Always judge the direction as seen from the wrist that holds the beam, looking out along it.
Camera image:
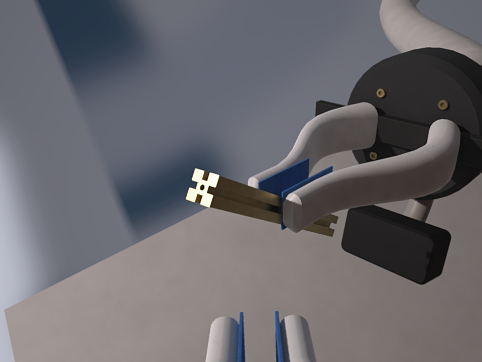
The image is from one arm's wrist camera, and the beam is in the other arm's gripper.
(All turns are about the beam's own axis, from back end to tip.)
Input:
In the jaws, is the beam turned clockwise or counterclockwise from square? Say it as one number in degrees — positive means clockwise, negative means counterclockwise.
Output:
6
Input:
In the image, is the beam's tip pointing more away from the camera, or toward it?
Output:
toward
